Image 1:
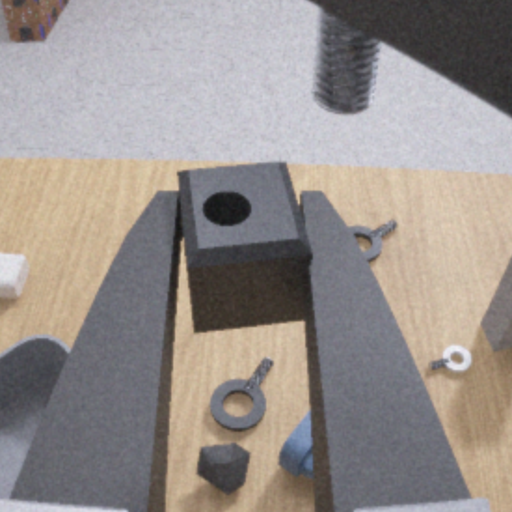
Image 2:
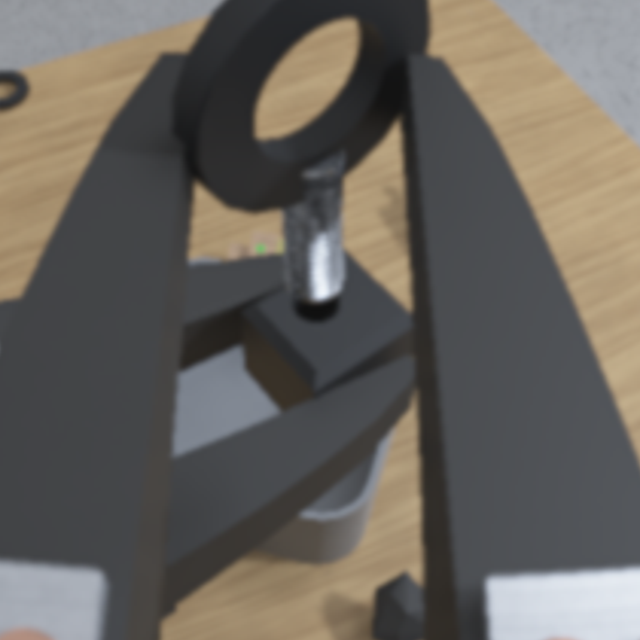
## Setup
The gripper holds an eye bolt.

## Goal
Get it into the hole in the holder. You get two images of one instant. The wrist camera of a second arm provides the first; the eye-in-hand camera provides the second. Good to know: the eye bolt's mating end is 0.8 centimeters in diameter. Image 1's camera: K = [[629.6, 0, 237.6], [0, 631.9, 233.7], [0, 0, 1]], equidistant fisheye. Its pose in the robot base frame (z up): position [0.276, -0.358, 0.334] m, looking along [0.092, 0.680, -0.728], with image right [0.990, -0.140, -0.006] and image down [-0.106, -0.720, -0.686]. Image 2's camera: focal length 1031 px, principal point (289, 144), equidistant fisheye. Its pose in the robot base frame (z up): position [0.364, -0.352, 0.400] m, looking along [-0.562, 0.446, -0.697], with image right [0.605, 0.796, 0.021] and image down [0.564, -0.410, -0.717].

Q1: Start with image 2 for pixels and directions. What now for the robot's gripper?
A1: Swing the eye bolt's rear end 2° right, pivoting on its leading end. Shift the eye bolt 17.7 mm farther from the camera. Then push it straight in.
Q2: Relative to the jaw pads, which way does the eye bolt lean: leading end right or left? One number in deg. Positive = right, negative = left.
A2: 2
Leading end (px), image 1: (342, 96)
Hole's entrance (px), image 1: (226, 208)
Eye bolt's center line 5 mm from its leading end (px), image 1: (346, 64)
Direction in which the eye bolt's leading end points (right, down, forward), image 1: [0.02, 0.64, 0.76]
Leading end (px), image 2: (313, 279)
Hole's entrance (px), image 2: (316, 303)
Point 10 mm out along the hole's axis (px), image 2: (317, 267)
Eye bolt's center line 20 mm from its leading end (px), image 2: (311, 179)
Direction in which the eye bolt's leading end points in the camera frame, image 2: [0.03, 0.70, 0.71]
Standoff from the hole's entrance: 30.0 mm
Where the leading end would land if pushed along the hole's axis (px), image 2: (309, 392)
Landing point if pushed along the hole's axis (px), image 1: (319, 253)
